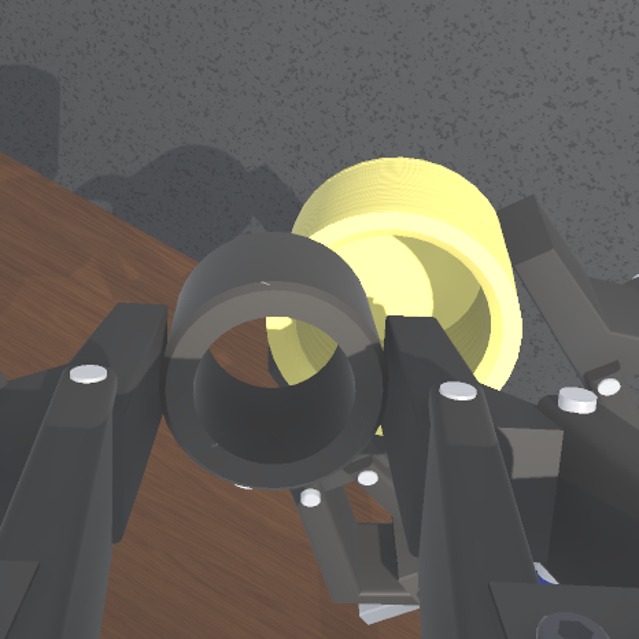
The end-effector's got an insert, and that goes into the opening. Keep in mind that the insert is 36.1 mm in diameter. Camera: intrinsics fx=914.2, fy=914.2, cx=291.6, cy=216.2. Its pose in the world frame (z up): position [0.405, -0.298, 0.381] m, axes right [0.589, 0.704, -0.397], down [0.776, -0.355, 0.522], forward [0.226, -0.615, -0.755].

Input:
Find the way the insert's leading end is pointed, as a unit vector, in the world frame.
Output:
[-0.01, -0.51, -0.86]

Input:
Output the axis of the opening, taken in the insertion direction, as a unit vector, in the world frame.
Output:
[0.00, -0.33, -0.94]

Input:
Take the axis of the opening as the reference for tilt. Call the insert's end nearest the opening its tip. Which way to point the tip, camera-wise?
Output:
Toward the camera.

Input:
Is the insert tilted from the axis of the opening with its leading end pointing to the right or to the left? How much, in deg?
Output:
Left, 8.5°

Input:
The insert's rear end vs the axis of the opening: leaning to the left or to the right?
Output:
Right

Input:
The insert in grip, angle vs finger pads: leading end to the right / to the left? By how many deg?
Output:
Left, 1.8°

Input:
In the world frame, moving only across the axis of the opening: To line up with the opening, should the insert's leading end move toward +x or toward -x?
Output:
+x

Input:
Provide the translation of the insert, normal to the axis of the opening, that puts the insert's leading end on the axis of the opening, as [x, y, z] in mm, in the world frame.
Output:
[13.9, 15.6, -5.5]
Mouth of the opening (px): (391, 329)
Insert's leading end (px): (272, 325)
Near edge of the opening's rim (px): (412, 242)
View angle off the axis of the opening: 29.1°
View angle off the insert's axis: 22.8°
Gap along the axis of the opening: 3.7 mm
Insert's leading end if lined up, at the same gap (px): (390, 339)
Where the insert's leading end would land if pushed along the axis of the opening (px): (276, 315)
